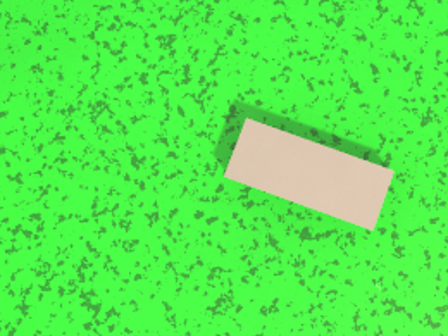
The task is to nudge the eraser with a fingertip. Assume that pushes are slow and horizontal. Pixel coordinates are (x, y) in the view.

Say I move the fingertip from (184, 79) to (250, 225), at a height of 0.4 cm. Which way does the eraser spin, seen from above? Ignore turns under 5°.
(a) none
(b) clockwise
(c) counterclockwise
c
